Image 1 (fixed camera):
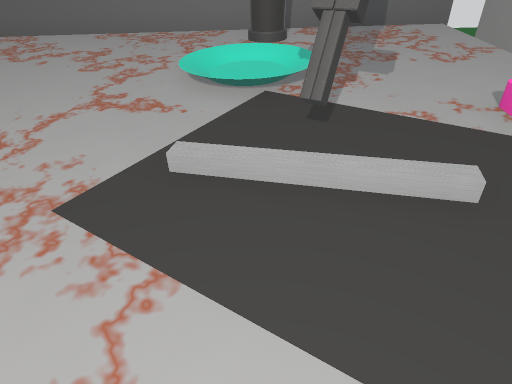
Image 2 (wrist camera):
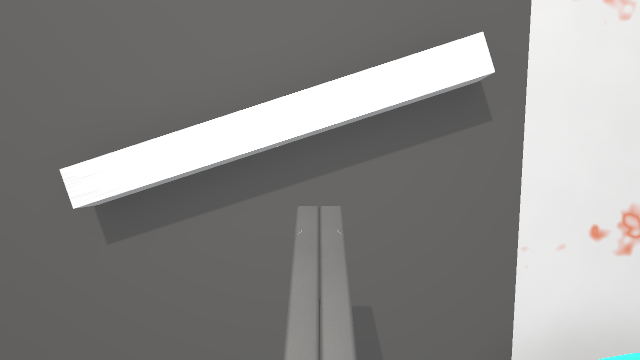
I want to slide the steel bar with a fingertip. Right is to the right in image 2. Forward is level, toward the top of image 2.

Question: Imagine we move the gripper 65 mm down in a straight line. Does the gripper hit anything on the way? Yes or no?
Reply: Yes
